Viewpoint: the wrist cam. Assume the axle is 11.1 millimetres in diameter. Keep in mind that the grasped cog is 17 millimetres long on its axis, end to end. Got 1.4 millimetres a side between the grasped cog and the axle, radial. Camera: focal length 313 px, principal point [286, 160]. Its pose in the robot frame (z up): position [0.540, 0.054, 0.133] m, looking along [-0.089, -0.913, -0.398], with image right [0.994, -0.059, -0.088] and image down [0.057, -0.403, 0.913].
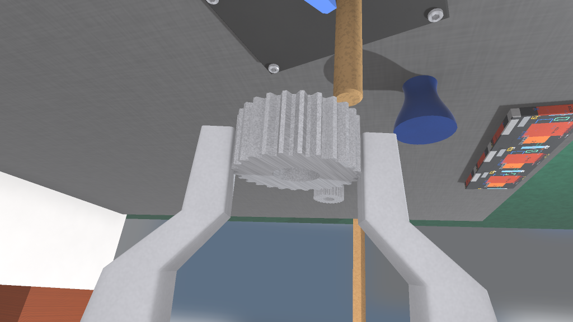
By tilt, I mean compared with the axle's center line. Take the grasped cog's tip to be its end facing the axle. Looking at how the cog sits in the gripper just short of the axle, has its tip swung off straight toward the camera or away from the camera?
Its tip has swung 4.8° toward the camera.
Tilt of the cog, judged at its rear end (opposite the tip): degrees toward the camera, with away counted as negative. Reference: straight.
-4.8°
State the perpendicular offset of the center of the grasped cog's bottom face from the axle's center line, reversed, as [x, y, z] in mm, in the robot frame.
[16.9, -16.0, 0.0]
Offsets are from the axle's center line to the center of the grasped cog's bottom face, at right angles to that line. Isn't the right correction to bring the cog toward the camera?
No
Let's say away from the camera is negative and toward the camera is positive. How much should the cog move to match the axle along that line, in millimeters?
-16.5 mm
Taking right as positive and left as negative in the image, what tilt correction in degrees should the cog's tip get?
1.5°
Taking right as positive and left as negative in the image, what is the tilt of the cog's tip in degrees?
-1.5°
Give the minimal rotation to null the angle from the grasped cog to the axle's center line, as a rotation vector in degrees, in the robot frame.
[-5, -2, 0]
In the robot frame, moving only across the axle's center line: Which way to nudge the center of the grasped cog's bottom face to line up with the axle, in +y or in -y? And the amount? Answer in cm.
-y, 1.60 cm
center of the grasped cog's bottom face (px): [298, 122]
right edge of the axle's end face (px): [360, 100]
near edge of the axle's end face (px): [348, 92]
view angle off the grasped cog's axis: 64.1 deg
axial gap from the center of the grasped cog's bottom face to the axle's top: 2.05 cm
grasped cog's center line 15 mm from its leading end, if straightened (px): [294, 166]
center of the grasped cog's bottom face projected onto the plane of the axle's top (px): [302, 70]
